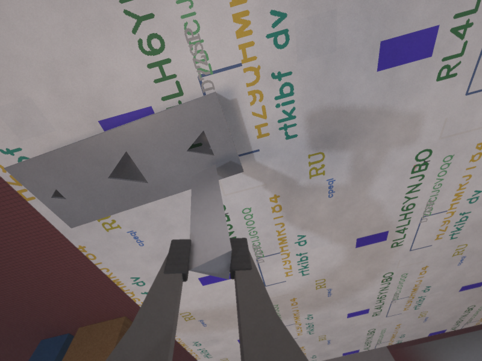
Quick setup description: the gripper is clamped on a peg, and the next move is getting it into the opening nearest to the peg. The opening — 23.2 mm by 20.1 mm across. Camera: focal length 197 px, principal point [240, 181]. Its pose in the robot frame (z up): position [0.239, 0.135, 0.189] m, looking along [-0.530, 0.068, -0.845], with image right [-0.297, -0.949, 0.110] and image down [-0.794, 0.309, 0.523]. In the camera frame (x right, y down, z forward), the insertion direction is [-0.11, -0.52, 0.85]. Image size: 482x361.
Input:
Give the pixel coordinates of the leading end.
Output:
[207, 176]

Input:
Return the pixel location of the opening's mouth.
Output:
[201, 146]

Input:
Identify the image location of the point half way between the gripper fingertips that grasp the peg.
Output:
[210, 242]

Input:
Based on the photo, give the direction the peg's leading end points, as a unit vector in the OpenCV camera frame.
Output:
[-0.19, -0.52, 0.83]

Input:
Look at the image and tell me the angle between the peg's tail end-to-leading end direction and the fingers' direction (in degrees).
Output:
5°

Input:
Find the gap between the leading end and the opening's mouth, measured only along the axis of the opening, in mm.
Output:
21 mm

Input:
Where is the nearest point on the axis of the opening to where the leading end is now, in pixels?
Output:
[199, 156]

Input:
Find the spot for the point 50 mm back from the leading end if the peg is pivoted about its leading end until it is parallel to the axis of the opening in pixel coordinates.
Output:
[204, 220]

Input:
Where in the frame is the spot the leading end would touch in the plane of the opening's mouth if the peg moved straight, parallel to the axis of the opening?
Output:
[208, 163]

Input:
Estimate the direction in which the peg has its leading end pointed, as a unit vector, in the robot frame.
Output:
[0.03, 0.08, -1.00]

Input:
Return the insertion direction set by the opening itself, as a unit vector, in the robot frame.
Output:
[0.00, 0.00, -1.00]

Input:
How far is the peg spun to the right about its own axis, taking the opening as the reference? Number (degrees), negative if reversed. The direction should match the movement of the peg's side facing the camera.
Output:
22

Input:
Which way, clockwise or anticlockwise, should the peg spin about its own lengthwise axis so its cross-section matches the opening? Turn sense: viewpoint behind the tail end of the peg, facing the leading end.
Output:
anticlockwise

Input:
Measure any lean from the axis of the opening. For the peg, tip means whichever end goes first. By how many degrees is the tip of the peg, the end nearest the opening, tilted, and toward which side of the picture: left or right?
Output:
5° to the left

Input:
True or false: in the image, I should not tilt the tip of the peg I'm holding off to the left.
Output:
True

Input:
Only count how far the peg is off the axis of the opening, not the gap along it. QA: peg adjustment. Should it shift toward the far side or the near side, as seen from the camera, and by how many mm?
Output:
Near side, 15 mm

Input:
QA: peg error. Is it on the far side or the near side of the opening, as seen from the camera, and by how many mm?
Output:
Far side, 15 mm

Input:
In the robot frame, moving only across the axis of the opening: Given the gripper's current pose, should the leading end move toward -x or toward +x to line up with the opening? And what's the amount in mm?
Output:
+x, 17 mm
